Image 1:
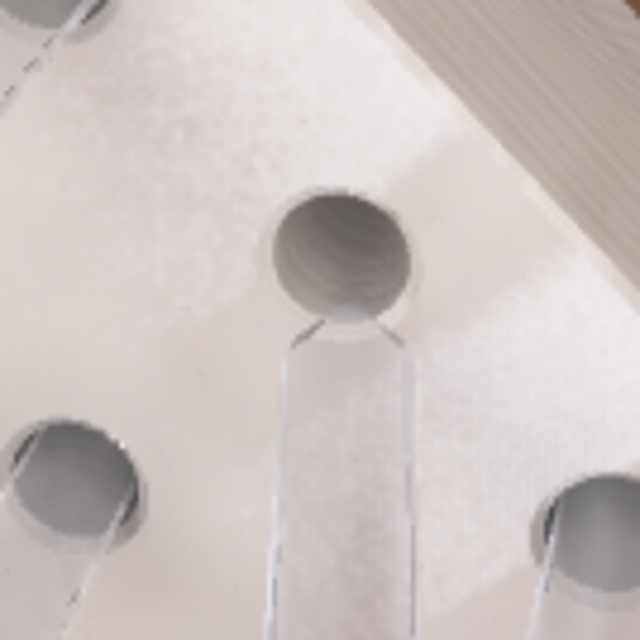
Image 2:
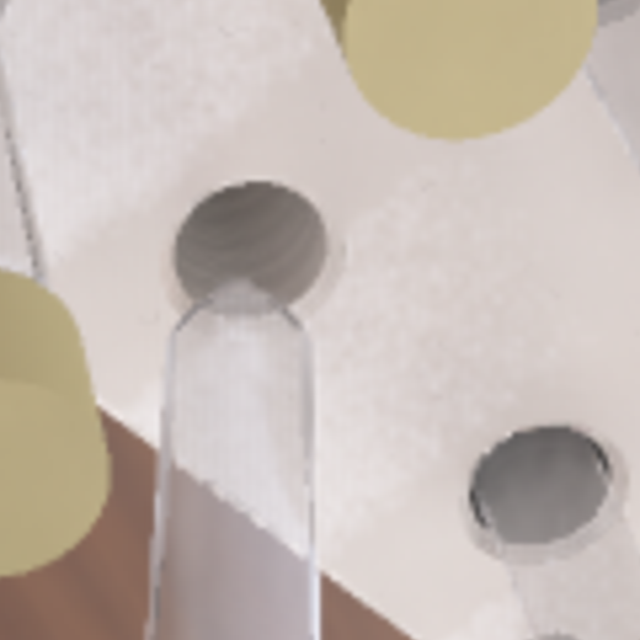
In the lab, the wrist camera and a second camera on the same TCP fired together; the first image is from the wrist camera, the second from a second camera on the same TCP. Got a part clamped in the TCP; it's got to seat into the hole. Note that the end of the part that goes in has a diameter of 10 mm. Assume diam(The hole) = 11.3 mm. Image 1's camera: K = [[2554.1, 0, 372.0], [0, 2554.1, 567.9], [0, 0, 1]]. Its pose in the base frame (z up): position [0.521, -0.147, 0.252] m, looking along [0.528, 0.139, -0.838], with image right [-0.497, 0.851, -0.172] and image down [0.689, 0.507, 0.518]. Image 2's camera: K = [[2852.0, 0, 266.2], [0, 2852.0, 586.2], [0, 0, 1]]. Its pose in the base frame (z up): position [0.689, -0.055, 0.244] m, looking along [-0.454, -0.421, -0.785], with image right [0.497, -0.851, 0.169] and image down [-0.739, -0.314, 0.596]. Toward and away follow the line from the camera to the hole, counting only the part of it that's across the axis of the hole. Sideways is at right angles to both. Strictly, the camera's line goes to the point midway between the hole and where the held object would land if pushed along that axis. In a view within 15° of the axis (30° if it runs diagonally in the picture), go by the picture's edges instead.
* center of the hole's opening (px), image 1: [338, 264]
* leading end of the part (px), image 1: [348, 317]
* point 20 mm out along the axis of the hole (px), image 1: [288, 379]
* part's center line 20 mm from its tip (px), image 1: [346, 453]
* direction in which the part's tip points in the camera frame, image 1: [0.00, -0.57, 0.82]
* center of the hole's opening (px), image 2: [253, 259]
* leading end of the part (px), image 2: [240, 294]
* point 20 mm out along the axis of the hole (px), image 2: [303, 411]
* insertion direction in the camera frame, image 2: [-0.17, -0.60, 0.79]
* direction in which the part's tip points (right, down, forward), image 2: [0.00, -0.57, 0.82]
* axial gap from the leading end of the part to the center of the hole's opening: 6.7 mm
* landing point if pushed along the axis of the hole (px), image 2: [225, 246]
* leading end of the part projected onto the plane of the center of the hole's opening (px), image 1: [363, 280]
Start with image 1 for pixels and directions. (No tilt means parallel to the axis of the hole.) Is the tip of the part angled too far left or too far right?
Too far left
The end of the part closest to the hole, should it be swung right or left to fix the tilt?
It should be swung right.
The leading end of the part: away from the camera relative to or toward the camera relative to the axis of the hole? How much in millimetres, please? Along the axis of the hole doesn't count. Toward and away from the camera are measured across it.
away, 0.4 mm
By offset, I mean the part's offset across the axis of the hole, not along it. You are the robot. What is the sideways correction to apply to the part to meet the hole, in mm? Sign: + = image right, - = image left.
-2.3 mm
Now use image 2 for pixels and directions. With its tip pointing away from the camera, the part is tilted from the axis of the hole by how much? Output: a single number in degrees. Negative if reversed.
5
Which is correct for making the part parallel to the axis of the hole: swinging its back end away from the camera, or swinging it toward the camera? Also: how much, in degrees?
away, 5°
